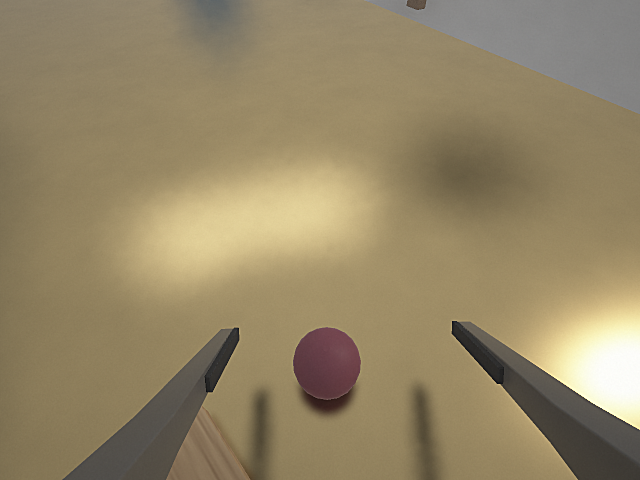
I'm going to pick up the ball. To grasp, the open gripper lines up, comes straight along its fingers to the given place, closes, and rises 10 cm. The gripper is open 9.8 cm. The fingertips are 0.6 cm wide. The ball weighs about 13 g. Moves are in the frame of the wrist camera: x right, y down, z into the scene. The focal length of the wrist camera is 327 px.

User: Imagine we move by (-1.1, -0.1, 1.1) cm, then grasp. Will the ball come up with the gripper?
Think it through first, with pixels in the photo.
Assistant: Open fingertips: (222, 326) and (420, 320)
Their height above the table: 3.6 cm
Way in: clear.
Between the pads: nothing. They close 0.2 cm to the side of it.
Answer: No

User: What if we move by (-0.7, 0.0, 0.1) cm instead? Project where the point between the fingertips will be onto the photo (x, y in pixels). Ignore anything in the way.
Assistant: (331, 329)

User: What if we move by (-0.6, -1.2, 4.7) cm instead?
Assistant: (328, 289)

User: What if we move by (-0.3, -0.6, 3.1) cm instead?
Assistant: (335, 303)
